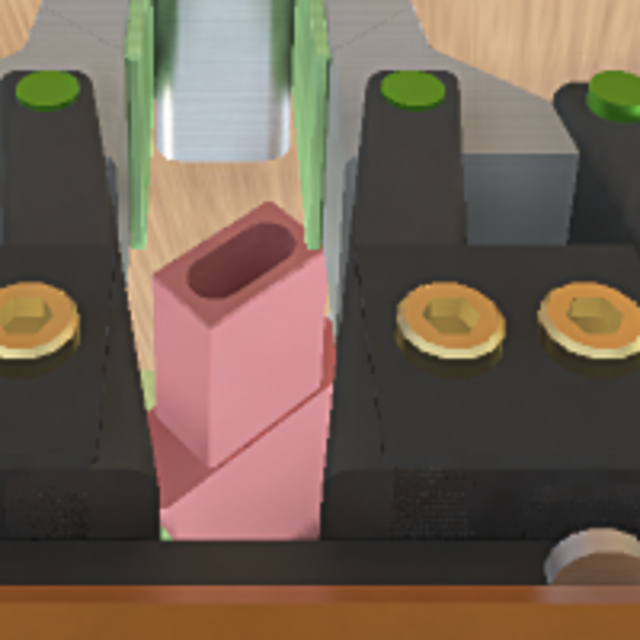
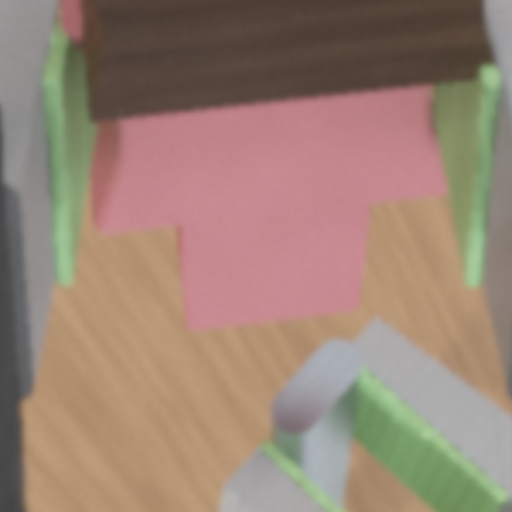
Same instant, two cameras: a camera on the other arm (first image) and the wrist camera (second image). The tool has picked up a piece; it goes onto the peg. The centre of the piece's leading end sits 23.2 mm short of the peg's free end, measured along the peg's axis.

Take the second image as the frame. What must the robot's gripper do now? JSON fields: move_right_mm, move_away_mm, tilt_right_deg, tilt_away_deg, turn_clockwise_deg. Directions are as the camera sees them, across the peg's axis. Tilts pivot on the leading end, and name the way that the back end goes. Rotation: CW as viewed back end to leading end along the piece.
{"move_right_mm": 6.3, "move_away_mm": -1.9, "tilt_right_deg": 0, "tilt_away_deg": 0, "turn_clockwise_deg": -41}
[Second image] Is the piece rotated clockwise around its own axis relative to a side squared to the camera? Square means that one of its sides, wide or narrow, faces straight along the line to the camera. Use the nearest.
No
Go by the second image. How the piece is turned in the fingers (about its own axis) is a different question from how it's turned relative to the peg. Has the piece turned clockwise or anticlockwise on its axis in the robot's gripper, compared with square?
Anticlockwise
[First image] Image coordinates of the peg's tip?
(222, 142)
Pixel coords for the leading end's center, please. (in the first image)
(241, 259)
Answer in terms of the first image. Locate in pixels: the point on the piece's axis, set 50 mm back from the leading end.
(236, 529)
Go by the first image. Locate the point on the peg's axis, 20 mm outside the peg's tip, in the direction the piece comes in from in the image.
(221, 281)
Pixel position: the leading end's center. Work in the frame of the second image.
(267, 276)
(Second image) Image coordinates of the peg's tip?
(317, 386)
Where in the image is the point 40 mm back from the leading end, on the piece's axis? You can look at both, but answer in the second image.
(270, 64)
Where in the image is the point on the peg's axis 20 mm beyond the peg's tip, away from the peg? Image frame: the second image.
(323, 310)
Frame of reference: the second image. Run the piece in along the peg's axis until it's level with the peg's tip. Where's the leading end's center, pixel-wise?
(264, 366)
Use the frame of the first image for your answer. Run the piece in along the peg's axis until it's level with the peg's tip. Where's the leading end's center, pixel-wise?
(244, 102)
